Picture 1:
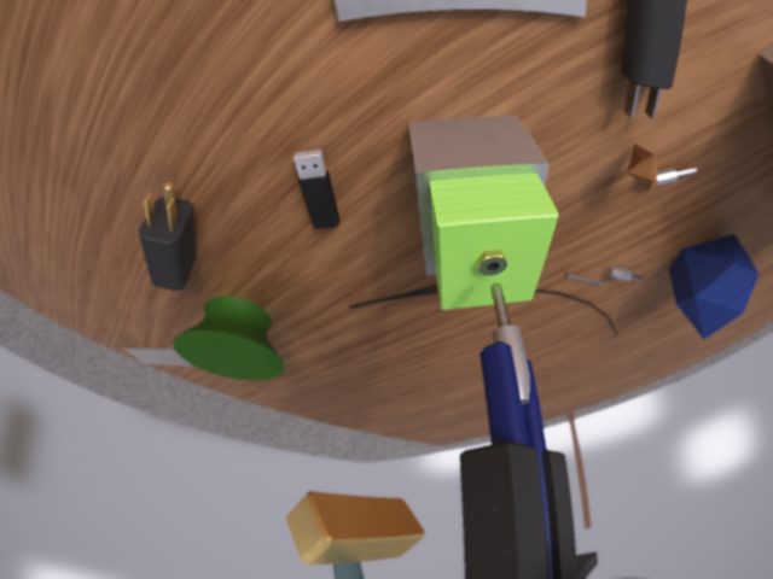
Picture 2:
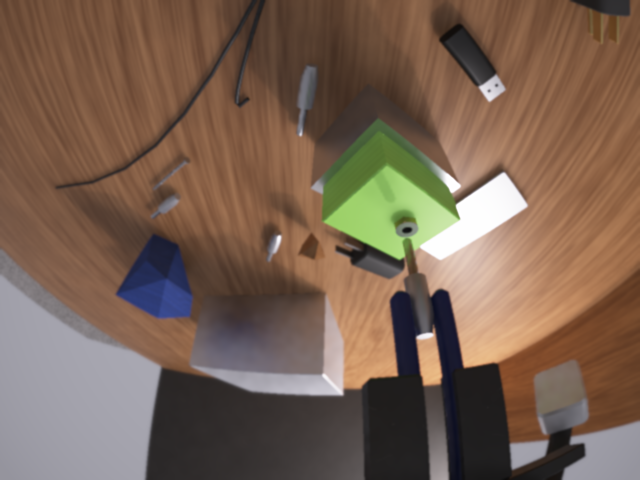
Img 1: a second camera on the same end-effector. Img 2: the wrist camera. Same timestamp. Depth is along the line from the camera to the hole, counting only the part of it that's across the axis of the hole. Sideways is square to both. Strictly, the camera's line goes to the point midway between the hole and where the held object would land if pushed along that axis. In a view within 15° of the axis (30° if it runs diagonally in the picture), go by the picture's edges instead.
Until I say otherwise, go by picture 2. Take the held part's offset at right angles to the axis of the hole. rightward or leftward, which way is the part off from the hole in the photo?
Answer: leftward

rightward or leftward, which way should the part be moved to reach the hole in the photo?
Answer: rightward

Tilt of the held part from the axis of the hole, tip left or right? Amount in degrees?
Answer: 2° left

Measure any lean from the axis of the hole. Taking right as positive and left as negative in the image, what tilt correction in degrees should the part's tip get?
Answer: 2°

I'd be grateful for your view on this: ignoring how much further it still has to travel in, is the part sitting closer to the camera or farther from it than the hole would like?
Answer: closer

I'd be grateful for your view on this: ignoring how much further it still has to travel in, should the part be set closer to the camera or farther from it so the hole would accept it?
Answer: farther

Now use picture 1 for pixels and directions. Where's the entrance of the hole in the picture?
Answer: (493, 266)

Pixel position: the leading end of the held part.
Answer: (495, 285)

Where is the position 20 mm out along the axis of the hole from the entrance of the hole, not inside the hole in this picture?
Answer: (505, 317)

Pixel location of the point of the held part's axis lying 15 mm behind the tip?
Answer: (504, 324)

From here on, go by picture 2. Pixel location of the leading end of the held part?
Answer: (406, 239)

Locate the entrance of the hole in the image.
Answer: (407, 230)

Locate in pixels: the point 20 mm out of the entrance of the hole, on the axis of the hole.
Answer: (414, 270)

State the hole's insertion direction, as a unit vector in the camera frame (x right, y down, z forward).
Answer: [0.03, -0.80, 0.60]

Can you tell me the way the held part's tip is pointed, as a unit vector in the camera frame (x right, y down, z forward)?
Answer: [0.00, -0.80, 0.60]

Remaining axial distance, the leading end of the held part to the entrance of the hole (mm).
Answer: 6 mm

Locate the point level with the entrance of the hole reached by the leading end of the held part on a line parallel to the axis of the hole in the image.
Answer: (404, 227)

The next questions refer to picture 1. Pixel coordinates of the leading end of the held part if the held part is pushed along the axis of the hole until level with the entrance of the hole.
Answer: (491, 270)
